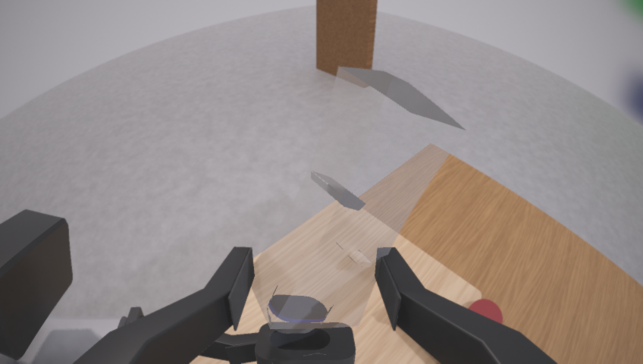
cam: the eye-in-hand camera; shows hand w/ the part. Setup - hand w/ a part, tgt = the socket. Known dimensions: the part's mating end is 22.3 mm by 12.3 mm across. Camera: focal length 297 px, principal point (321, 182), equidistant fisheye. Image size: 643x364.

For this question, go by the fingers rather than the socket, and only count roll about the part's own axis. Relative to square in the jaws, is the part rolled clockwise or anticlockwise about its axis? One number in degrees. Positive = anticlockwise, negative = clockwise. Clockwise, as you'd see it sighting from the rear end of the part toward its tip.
29

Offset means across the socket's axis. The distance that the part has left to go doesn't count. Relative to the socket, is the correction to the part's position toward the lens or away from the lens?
Away from the lens

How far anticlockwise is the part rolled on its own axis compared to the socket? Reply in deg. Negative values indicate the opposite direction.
28

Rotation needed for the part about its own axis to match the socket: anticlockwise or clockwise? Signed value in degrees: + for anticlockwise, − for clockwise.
-28

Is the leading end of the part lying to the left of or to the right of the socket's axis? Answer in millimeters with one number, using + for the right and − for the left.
-3.1
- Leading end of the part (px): (290, 323)
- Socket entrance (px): (300, 338)
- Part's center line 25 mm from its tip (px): (320, 269)
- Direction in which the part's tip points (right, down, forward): [-0.42, 0.89, 0.17]
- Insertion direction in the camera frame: [-0.01, 0.98, 0.22]
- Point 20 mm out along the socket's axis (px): (298, 296)
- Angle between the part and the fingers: 92°
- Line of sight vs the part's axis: 53°
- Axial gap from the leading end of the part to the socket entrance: 8.3 mm
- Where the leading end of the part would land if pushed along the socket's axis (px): (291, 340)
